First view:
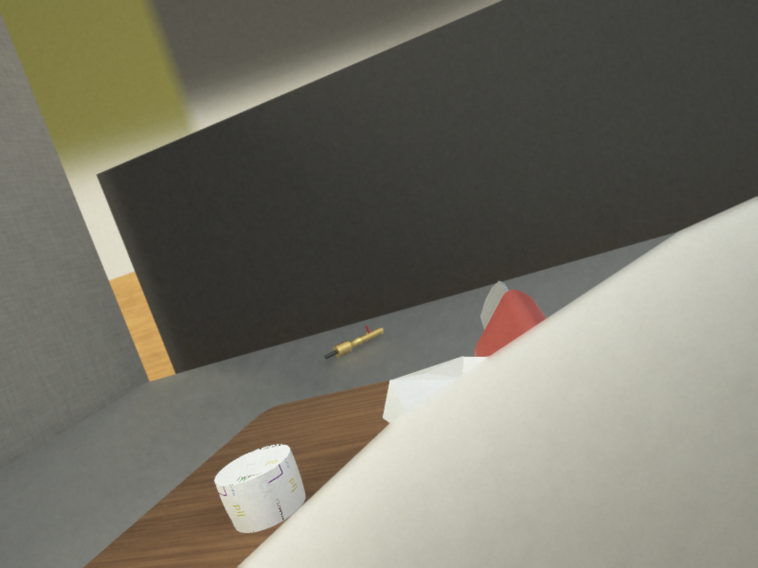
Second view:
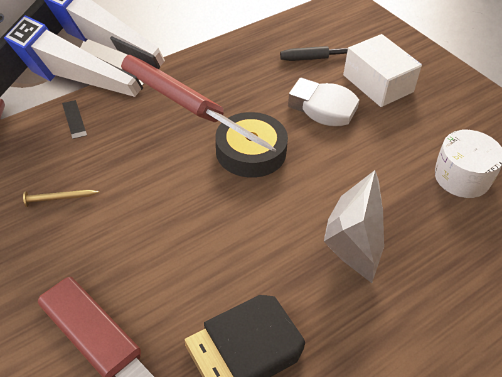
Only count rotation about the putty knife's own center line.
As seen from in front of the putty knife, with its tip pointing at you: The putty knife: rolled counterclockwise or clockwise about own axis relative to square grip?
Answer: counterclockwise
